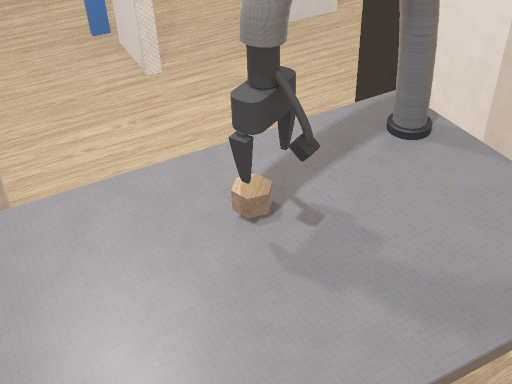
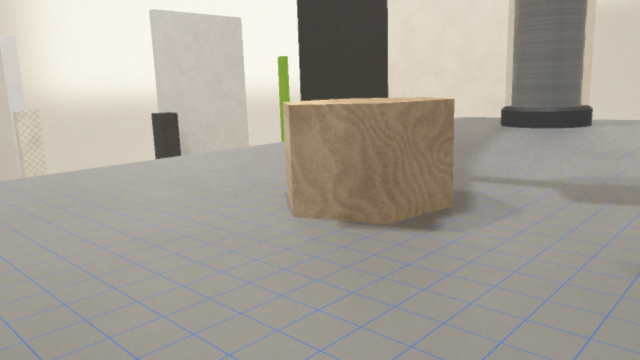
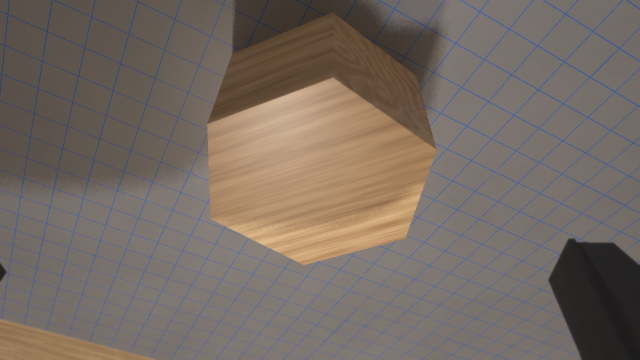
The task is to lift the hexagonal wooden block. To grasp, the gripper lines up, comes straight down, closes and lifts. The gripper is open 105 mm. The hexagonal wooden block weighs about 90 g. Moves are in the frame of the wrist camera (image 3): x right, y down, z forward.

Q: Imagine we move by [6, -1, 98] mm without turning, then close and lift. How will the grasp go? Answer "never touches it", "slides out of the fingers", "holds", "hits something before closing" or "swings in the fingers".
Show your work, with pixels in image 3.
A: Open fingertips: [178, 211] and [447, 214]
Their height above the table: 17 mm
Way in: clear.
The fingers overlap it by 26 mm from their tips.
They meet a corner or a slope.
That's too steep for friction to hold.
Answer: slides out of the fingers

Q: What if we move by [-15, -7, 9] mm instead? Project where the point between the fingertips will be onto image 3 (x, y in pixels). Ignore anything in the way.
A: [205, 214]

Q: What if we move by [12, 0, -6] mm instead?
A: [336, 261]
